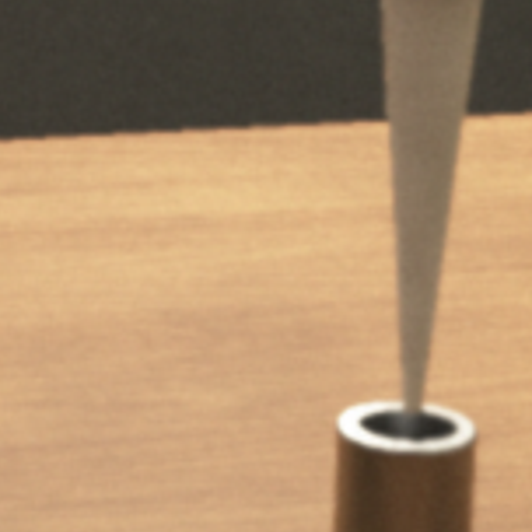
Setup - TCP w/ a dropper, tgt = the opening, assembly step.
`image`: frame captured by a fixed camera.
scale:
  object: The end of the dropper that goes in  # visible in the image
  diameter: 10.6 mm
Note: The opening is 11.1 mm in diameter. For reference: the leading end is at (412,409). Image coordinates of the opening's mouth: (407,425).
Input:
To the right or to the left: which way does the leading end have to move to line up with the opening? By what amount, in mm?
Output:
0.4 mm left
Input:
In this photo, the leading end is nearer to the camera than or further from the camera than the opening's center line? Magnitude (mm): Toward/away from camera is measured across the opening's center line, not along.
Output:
3.8 mm nearer
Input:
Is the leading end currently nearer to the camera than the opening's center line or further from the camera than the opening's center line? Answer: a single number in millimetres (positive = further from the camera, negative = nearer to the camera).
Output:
-3.8
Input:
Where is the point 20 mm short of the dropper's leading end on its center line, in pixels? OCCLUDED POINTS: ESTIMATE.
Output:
(420,226)
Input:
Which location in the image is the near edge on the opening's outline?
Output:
(406,443)
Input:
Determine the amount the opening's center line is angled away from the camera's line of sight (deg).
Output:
70.3
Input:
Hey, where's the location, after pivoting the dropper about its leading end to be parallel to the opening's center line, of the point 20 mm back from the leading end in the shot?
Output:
(420,226)
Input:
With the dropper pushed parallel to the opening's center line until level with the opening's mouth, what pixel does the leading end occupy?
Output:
(410,438)
